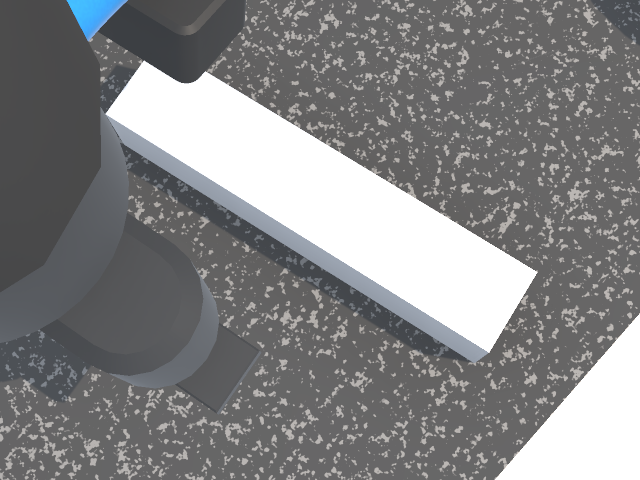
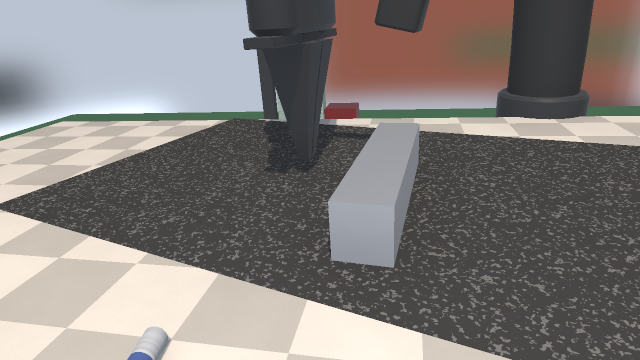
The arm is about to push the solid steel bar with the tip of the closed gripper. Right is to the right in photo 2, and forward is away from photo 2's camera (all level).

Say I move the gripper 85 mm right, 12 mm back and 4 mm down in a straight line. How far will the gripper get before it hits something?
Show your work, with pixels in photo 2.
Path of the gripper's tip: (307, 157) to (424, 161)
Height above the table: 12 mm to 8 mm
After 45 mm, a finger hits the solid steel bar at (377, 127).
Answer: About 45 mm
